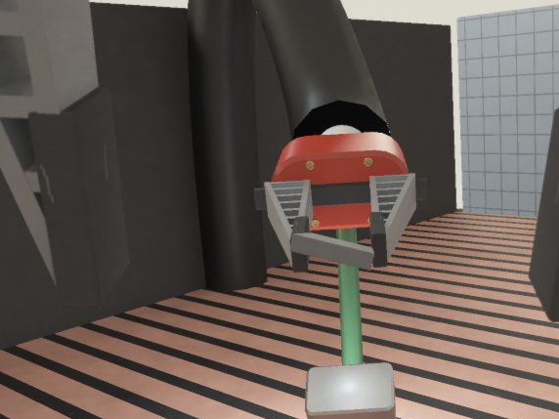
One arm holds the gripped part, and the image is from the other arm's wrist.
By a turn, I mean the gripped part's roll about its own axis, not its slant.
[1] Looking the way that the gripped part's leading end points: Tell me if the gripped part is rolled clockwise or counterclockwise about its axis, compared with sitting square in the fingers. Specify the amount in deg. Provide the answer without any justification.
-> 17 degrees counterclockwise
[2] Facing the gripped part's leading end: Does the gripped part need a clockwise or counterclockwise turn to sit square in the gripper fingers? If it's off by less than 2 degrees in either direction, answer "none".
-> Counterclockwise
